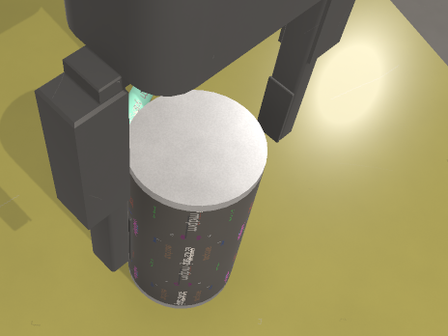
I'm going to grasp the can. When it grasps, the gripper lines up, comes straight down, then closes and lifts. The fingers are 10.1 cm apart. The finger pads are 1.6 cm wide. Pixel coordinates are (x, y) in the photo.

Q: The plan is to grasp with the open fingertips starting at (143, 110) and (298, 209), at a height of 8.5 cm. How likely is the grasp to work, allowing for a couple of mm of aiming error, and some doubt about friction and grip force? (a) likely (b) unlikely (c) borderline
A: c
